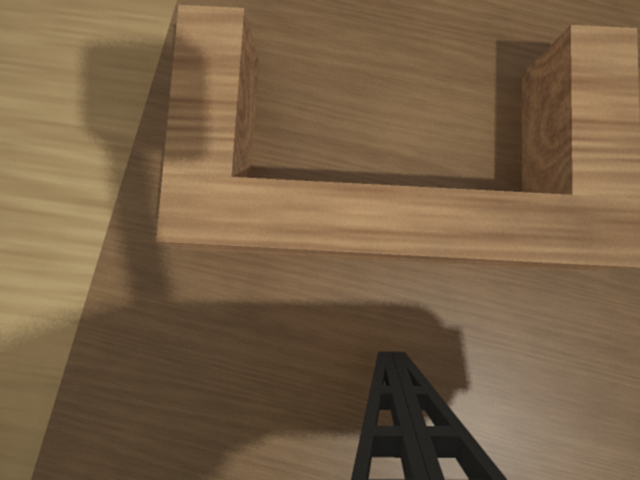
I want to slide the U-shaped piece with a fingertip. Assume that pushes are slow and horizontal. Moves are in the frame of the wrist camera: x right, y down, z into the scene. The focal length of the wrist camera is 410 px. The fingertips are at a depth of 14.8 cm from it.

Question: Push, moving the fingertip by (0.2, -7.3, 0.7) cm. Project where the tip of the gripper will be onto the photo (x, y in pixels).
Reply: (393, 158)

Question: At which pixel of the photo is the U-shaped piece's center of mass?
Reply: (393, 179)

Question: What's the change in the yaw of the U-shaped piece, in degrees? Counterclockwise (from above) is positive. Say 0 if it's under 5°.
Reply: 0

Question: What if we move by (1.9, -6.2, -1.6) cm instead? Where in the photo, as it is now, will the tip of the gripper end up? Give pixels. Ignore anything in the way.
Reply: (459, 178)

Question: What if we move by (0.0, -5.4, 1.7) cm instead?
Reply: (383, 210)

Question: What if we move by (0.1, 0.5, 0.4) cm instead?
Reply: (391, 369)

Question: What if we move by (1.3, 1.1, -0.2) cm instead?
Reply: (428, 388)
